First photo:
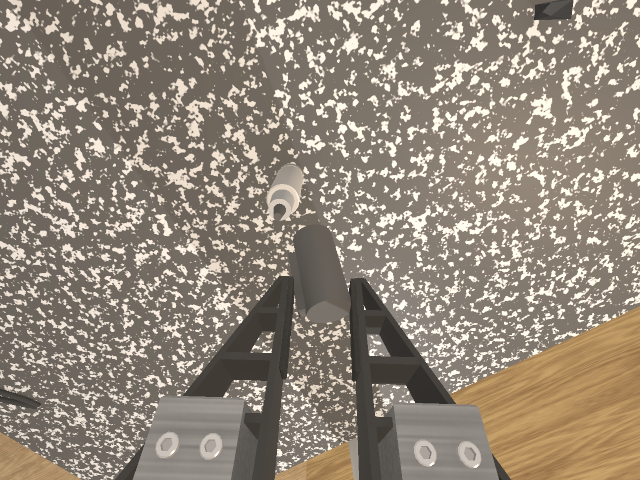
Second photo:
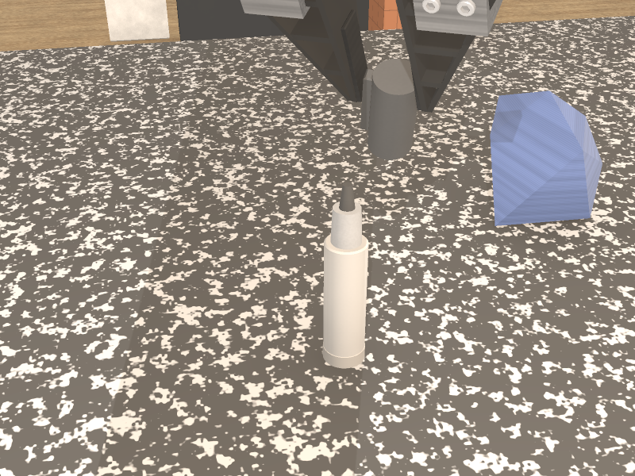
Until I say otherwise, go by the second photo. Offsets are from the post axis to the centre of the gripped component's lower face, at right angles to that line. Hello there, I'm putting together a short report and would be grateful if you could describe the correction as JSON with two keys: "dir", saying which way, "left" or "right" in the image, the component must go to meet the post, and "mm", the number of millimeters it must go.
{"dir": "left", "mm": 12.9}
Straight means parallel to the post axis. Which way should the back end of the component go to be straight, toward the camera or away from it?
Away from the camera, by 26°.
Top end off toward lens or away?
toward
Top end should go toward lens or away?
away
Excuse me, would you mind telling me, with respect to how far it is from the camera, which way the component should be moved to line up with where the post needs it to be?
Farther from the camera
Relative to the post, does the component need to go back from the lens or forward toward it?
Back from the lens, 6.1 mm.
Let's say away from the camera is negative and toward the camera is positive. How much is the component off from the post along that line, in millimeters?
+6.1 mm
